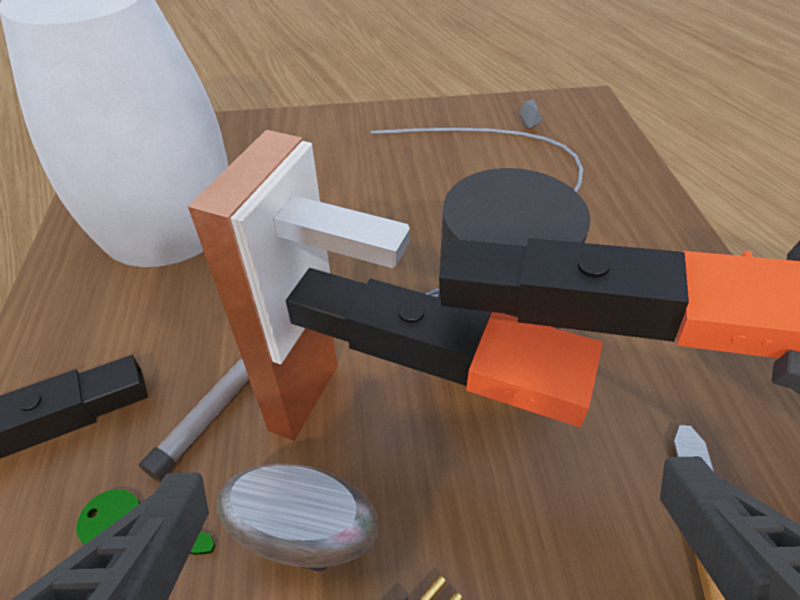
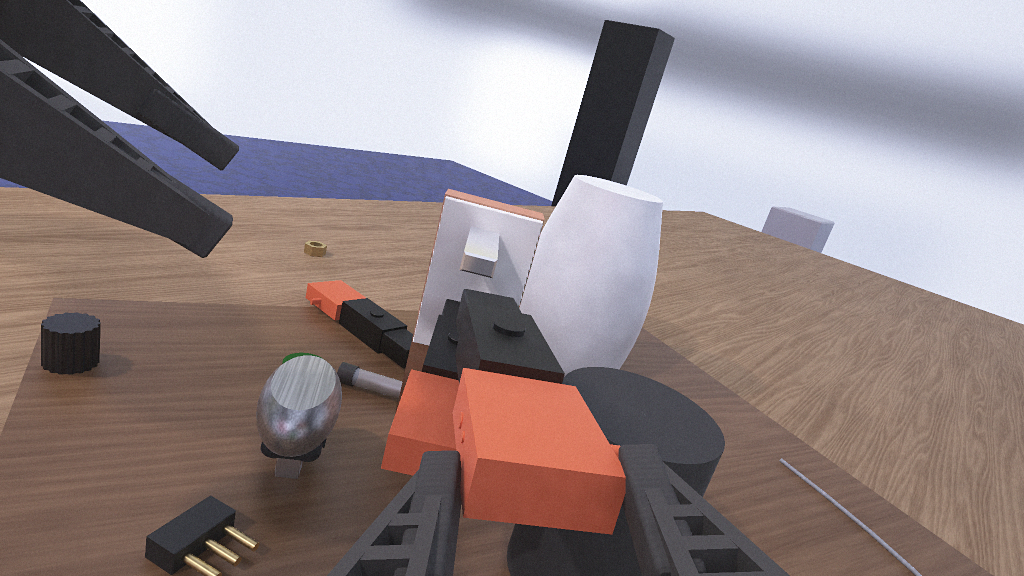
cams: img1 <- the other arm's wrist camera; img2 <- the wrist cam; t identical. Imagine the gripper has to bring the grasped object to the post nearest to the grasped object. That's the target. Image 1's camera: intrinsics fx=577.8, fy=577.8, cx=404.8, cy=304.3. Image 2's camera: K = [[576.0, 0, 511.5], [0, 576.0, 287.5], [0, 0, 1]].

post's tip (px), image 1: (402, 246)
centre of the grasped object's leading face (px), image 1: (446, 271)
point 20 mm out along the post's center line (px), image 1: (467, 263)
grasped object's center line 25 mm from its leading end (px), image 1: (526, 280)
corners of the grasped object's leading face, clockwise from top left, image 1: (450, 237), (452, 267), (441, 307), (438, 277)
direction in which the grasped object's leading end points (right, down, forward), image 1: [-0.96, -0.12, 0.25]
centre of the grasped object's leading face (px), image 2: (485, 311)
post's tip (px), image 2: (478, 265)
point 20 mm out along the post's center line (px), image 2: (475, 283)
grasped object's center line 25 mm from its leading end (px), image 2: (493, 336)
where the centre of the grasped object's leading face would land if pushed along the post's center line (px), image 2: (486, 299)
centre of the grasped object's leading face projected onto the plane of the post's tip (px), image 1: (410, 262)
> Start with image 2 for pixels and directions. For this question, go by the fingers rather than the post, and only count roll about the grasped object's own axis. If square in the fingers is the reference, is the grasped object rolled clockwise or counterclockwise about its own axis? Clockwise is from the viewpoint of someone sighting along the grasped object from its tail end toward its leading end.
clockwise
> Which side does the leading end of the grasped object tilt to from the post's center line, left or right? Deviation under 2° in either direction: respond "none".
left
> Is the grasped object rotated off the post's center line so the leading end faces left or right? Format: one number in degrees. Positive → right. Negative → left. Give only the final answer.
-7
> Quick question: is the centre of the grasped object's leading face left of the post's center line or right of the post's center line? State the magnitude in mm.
5 mm right
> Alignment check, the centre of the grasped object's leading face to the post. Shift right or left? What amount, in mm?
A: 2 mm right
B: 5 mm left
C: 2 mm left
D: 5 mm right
B
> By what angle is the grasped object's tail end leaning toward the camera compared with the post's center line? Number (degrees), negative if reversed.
5
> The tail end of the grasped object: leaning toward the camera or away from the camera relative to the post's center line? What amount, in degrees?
5° toward
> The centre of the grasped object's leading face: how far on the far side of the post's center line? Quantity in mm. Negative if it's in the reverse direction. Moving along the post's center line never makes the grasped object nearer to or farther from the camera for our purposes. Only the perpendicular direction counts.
12
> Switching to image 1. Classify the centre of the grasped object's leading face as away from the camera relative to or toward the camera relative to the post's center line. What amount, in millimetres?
12 mm away
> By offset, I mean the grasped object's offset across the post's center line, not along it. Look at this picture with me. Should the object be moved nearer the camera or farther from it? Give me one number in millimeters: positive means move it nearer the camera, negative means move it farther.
+12 mm
